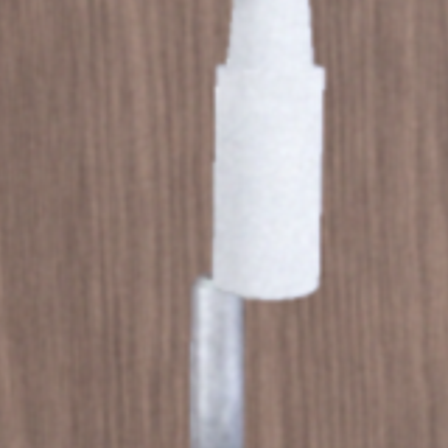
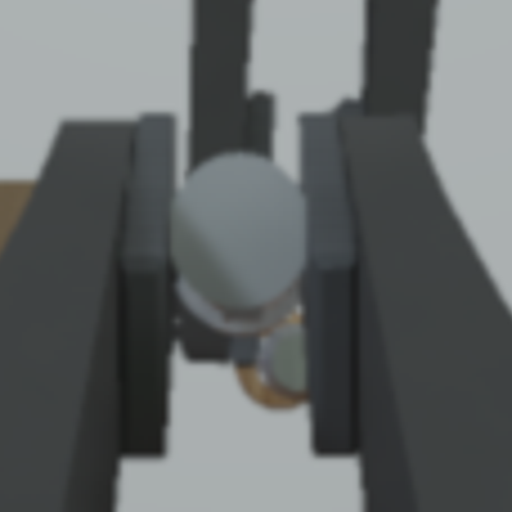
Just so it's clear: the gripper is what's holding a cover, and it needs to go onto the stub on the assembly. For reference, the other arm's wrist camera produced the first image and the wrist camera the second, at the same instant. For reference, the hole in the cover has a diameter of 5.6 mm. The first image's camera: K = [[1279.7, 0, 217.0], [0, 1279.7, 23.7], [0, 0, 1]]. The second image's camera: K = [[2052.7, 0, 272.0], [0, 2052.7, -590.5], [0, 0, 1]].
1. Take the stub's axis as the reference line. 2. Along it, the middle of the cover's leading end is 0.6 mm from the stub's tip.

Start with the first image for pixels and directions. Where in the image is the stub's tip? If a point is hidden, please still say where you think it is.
(218, 275)
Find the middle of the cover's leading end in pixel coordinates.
(265, 286)
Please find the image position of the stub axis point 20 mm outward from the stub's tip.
(219, 63)
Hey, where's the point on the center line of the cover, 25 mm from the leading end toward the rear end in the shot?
(271, 6)
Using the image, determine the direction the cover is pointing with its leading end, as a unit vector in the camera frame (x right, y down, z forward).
[-0.02, 1.00, 0.05]
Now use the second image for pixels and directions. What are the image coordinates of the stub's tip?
(297, 361)
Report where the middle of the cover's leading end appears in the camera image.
(246, 264)
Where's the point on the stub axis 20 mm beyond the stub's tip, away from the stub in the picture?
(306, 362)
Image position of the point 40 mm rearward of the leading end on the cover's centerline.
(240, 233)
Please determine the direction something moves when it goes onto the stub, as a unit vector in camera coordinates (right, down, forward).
[-0.02, 0.42, 0.91]
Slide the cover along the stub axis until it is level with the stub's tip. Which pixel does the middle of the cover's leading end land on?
(246, 264)
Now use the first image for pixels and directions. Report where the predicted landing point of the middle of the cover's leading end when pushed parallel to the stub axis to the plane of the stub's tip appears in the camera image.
(265, 292)
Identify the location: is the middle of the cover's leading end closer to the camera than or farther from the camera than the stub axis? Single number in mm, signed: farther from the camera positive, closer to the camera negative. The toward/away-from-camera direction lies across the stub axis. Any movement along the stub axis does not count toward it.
-6.0
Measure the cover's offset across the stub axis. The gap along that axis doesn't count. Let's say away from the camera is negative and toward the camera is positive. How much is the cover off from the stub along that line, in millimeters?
+6.0 mm
